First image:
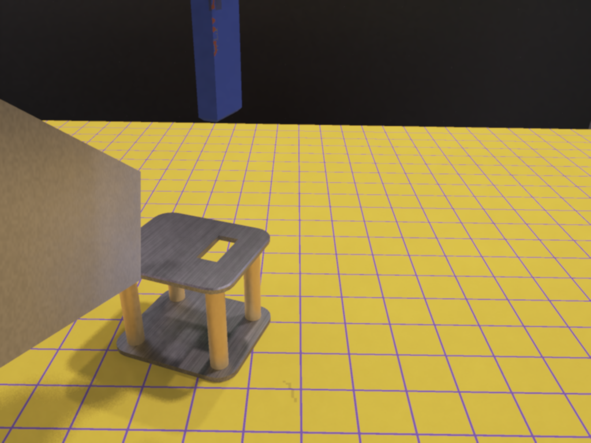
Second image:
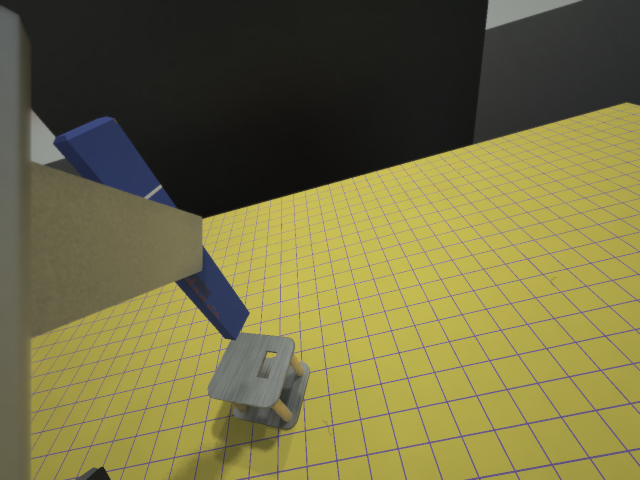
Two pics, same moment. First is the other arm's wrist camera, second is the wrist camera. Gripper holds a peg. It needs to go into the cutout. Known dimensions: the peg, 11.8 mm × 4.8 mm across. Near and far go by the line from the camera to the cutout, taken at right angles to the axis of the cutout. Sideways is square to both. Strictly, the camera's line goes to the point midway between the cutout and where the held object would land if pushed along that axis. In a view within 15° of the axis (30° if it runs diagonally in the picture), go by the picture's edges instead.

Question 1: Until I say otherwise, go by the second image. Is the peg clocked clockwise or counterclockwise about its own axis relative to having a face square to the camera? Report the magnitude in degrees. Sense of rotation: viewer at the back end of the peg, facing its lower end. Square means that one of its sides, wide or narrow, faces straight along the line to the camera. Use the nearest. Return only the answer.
32.4 degrees counterclockwise
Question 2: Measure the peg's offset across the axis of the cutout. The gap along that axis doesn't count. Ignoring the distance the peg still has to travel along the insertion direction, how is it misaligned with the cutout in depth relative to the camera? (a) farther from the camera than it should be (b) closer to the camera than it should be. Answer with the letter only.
b
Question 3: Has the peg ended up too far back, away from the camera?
No
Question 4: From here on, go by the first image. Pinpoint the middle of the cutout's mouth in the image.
[218, 248]
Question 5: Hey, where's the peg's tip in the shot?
[221, 115]
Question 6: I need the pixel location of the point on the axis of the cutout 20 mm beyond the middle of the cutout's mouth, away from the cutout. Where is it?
[214, 180]
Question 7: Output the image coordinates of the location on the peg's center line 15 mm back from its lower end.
[217, 49]
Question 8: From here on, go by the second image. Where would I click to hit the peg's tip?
[238, 326]
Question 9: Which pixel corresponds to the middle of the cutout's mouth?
[267, 364]
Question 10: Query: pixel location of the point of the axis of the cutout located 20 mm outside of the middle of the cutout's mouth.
[250, 343]
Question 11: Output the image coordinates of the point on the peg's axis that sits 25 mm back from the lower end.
[206, 285]
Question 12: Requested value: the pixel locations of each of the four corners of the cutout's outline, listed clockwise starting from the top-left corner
[266, 350], [277, 351], [267, 378], [256, 376]
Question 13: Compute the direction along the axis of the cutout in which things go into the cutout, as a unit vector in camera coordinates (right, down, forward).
[0.24, 0.74, 0.63]
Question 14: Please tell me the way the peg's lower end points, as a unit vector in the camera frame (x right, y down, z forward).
[0.24, 0.74, 0.63]
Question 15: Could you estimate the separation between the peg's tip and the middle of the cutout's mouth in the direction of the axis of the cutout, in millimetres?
38.2
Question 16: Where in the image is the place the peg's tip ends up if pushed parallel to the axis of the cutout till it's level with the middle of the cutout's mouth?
[273, 370]
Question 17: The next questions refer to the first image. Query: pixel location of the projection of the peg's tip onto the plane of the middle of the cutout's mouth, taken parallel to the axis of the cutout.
[227, 255]
